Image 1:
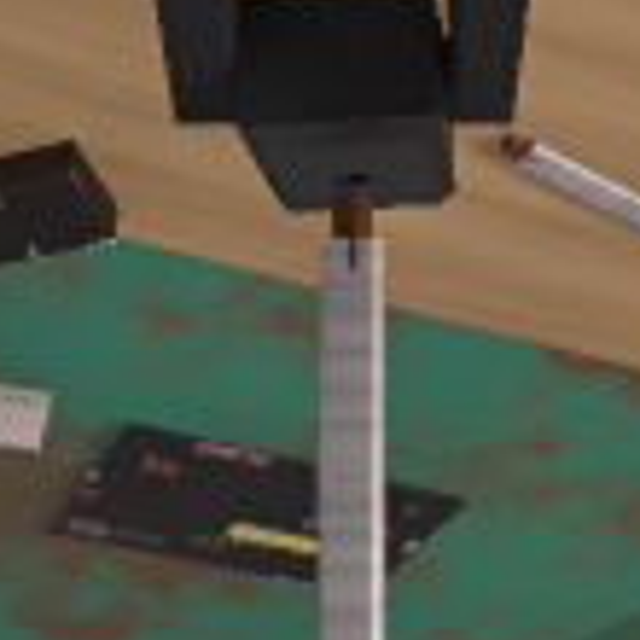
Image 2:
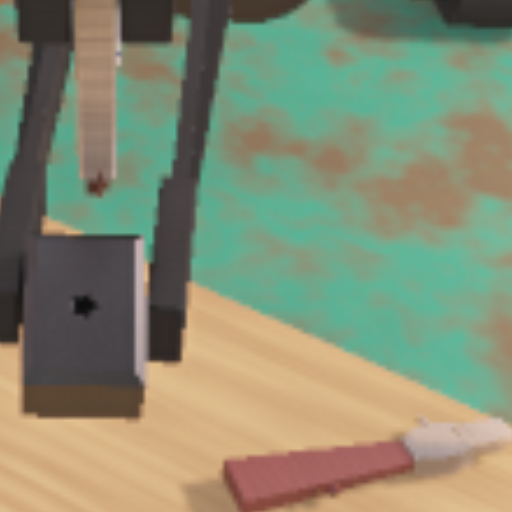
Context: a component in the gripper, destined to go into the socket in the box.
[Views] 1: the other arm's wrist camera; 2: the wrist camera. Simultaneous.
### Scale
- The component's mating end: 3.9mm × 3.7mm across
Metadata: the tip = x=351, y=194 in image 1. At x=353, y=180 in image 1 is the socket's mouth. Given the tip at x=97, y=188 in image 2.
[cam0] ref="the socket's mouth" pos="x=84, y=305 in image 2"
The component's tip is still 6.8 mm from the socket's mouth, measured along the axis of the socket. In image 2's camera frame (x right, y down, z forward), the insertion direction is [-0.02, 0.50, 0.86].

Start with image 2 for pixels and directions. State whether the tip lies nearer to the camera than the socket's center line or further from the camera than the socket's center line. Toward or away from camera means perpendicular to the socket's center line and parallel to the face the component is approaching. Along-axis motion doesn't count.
further

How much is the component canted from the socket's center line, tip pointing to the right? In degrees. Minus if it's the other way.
+2

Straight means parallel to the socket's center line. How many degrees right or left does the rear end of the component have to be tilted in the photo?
2° right.

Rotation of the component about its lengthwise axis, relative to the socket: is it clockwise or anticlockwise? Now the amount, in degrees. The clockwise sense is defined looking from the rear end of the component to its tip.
Unclear from this view: probably between 18° clockwise and 31° anticlockwise. A closer look or another angle would help.
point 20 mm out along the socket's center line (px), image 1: x=359, y=368
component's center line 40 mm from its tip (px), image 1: x=350, y=627
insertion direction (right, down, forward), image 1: [-0.03, -0.98, 0.20]
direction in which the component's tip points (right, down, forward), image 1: [0.00, -0.98, 0.19]
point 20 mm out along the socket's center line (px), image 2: x=87, y=246
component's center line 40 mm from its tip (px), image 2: x=96, y=42
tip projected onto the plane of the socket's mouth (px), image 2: x=96, y=208
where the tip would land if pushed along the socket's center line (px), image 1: x=349, y=125
